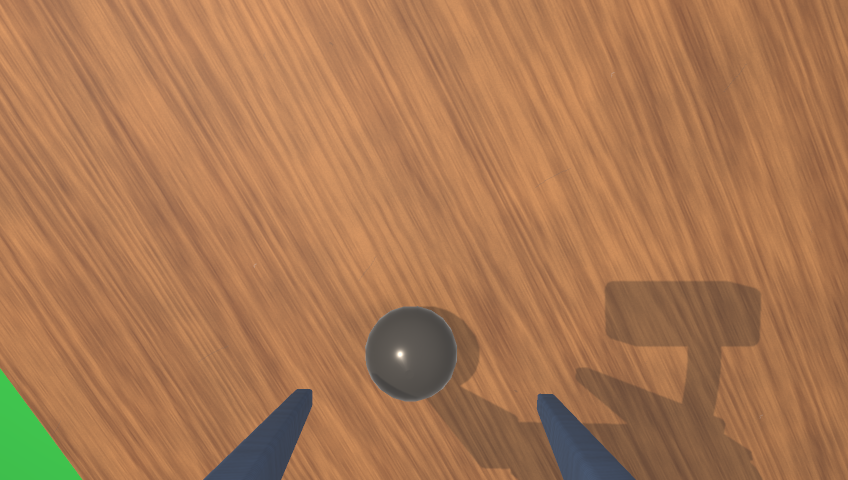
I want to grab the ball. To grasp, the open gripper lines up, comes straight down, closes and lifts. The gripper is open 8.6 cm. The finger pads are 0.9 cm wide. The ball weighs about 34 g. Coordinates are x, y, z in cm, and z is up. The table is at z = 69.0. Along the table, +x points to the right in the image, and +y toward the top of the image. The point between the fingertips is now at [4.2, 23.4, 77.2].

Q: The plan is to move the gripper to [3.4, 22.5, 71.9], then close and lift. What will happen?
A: It's held firmly, and lifts cleanly.
